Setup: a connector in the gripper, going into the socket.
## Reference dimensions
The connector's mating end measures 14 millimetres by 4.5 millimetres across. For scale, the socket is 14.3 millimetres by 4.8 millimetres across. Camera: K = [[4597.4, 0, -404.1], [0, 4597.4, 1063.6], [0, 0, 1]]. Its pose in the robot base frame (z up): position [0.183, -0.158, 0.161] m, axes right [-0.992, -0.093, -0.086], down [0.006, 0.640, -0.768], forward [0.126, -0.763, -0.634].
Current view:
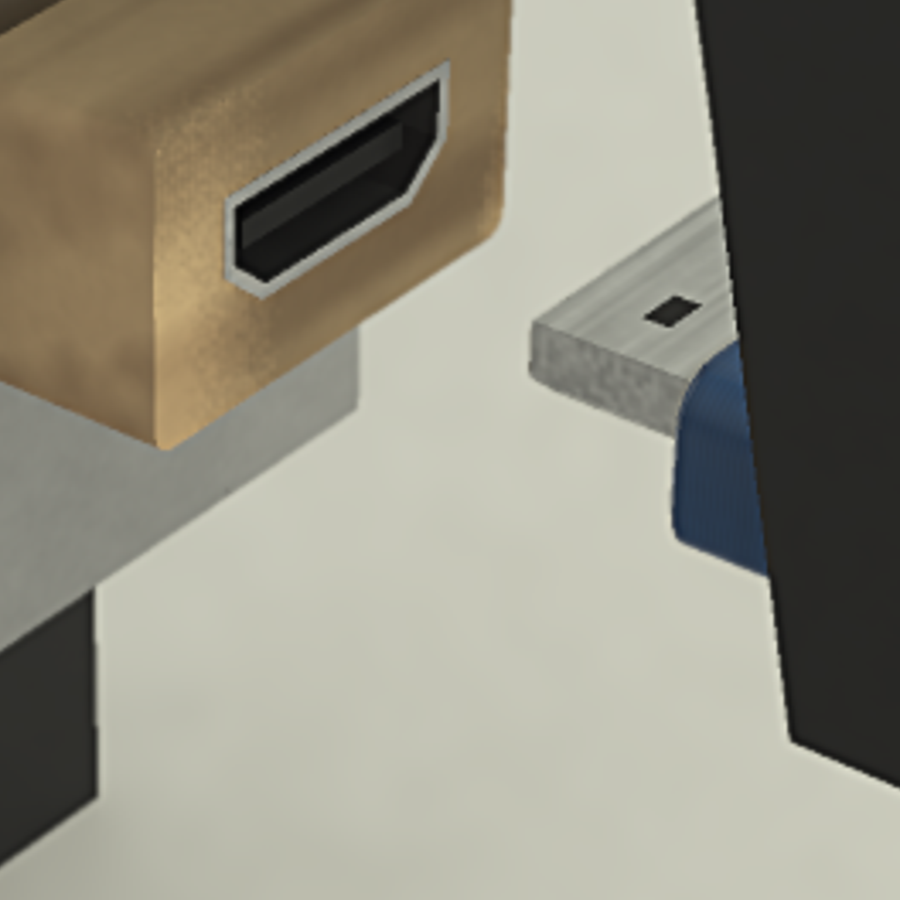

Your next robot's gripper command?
It's lined up and straight, so push it straight in.
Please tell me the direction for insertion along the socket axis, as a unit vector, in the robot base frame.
[0.77, -0.64, 0.00]
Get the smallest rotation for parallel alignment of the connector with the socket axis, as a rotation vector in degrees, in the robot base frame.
[0, 0, 0]
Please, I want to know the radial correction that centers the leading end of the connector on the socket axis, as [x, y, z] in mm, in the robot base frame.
[0.0, 0.0, 0.0]
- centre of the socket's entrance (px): [337, 189]
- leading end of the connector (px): [626, 296]
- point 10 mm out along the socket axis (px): [523, 259]
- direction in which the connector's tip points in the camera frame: [-0.70, -0.41, 0.59]
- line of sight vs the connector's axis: 61.4°
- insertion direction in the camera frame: [-0.70, -0.41, 0.59]
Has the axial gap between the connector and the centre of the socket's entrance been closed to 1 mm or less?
no
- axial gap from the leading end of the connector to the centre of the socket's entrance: 1.5 cm
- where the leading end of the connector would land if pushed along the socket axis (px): [337, 189]
